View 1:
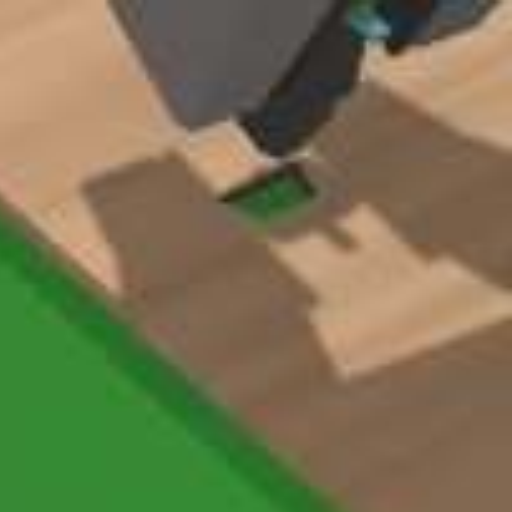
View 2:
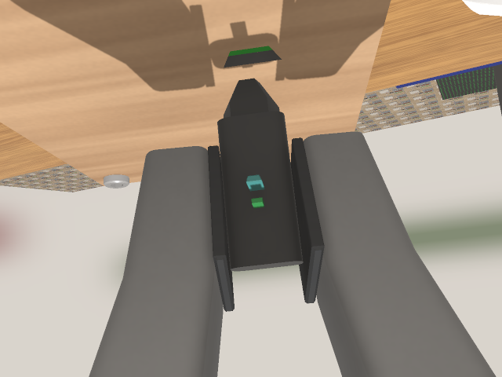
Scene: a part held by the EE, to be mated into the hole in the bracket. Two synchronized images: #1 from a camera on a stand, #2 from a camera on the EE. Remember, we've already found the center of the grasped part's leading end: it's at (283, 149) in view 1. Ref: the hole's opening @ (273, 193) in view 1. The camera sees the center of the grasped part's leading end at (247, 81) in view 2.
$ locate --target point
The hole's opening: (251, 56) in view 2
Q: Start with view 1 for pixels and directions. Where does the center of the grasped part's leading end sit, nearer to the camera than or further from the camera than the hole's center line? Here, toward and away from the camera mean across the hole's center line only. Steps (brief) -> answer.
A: View 1: tip at (283, 149), hole at (273, 193)
View 2: tip at (247, 81), hole at (251, 56)
Let g be the gap along the axis, d the offset away from view 1's camera, and s the offset to the right in view 1
s ≈ 0.0 mm
In view 1 it looks 3.5 mm out along the axis: 0.77 g + 0.64 d = 3.5
In view 2 it looks -1.0 mm across the axis (right is positive): -0.71 d - 0.7 s = -1.0
Solving: g = 3.4 mm, d = 1.4 mm
=> Further
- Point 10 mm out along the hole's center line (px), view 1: (294, 98)
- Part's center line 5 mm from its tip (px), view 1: (293, 102)
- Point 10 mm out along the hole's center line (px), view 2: (257, 120)
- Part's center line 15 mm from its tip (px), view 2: (257, 180)
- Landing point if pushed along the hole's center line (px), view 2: (244, 60)
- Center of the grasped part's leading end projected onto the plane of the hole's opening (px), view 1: (275, 182)
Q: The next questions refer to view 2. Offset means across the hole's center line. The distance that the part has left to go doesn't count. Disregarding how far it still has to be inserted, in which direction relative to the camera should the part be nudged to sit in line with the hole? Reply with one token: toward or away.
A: toward
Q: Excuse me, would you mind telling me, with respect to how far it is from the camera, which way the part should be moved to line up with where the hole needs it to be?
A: Nearer the camera
